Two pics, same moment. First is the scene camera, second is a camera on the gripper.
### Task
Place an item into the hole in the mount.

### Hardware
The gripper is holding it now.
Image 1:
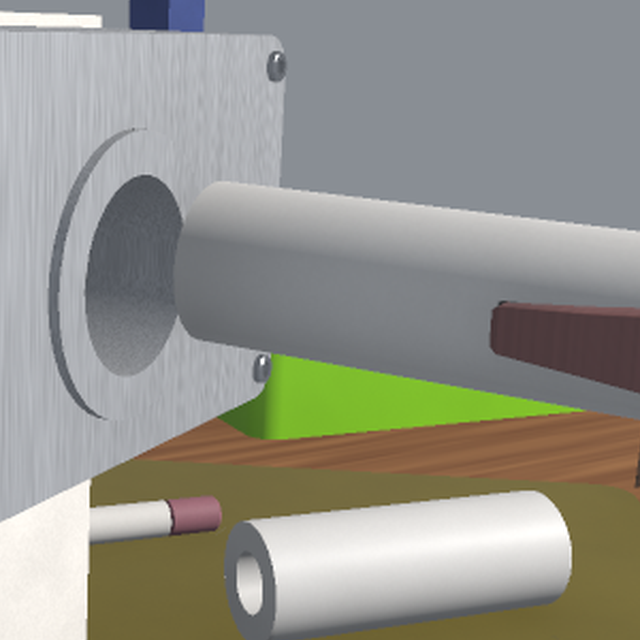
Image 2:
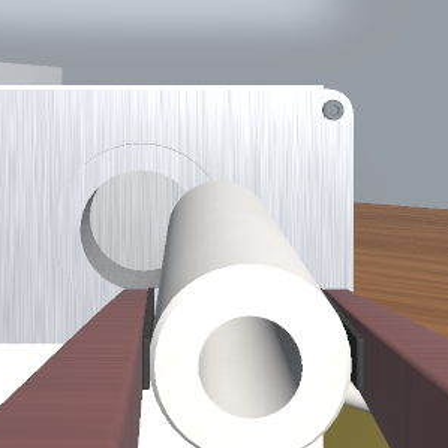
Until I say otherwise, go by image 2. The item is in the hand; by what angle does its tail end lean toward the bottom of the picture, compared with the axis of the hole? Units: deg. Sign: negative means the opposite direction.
1
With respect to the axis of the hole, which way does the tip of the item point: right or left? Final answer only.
Right
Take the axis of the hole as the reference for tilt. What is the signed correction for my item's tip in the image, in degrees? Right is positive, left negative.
-2°
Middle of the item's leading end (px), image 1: x=214, y=261
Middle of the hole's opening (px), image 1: x=138, y=276
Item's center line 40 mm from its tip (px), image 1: x=443, y=295
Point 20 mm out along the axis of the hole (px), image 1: x=255, y=291
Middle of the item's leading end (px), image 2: x=220, y=232
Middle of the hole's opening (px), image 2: x=140, y=230
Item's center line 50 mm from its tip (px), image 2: x=235, y=301
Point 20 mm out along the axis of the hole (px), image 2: x=136, y=249
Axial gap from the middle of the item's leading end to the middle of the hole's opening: 0.28 cm
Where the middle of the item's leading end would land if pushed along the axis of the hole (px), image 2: x=219, y=230
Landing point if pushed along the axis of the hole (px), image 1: x=199, y=259
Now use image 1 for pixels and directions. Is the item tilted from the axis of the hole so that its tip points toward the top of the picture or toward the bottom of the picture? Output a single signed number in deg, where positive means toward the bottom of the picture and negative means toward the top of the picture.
-1
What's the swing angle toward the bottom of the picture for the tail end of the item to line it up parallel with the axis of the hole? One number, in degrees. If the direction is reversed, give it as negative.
-1
